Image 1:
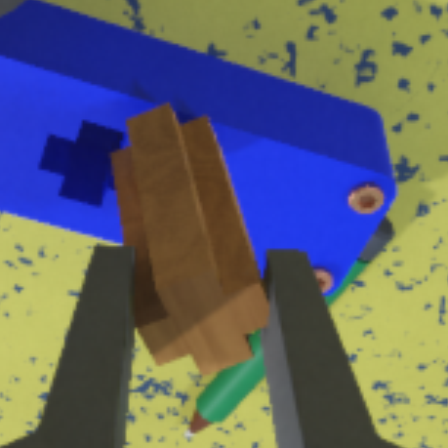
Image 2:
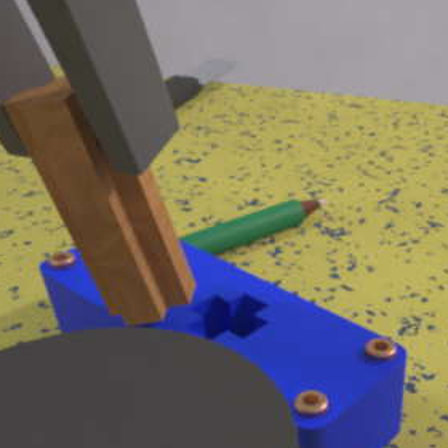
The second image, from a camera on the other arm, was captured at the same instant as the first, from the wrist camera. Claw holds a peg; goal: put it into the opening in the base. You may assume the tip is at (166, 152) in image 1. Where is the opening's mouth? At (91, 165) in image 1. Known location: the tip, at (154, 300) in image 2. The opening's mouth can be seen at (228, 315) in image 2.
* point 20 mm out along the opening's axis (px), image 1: (79, 236)
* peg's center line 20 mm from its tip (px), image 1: (181, 217)
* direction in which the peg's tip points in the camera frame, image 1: [-0.15, -0.61, 0.78]
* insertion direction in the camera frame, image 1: [0.02, -0.67, 0.74]
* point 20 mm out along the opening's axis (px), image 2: (218, 238)
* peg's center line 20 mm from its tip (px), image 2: (118, 219)
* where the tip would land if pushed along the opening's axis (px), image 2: (158, 319)
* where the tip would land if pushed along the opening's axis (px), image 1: (168, 134)

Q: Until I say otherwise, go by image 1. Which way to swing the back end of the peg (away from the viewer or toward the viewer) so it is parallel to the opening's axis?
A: away

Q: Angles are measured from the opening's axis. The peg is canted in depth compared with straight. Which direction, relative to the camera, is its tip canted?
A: Away from the camera

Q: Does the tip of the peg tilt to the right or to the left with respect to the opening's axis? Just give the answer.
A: left

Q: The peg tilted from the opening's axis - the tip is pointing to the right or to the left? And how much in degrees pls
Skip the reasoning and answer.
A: 9° left

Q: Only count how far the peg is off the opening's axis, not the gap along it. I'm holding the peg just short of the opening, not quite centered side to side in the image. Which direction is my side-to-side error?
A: Rightward.

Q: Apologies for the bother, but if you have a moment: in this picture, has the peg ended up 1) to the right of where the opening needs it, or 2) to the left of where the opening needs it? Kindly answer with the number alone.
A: 1

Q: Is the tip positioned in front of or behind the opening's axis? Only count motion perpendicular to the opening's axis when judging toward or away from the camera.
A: in front

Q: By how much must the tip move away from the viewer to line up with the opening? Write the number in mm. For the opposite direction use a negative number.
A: 9

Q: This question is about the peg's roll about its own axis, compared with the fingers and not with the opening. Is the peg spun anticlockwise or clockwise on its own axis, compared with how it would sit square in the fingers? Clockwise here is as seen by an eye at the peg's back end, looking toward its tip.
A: anticlockwise
